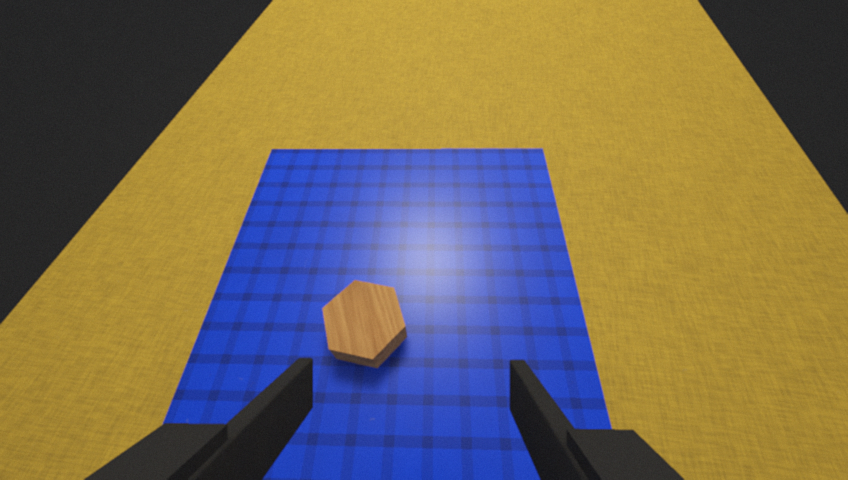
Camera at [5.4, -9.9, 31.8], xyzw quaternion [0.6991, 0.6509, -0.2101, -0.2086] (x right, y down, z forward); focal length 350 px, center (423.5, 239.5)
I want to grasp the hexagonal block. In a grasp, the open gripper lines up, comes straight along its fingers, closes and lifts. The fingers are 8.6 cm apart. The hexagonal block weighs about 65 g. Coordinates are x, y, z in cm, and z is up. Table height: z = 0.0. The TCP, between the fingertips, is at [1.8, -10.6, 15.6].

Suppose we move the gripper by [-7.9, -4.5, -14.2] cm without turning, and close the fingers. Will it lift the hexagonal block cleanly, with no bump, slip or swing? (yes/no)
yes

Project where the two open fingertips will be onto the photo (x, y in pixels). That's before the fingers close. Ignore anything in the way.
[318, 330] and [413, 330]

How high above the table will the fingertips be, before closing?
1.4 cm
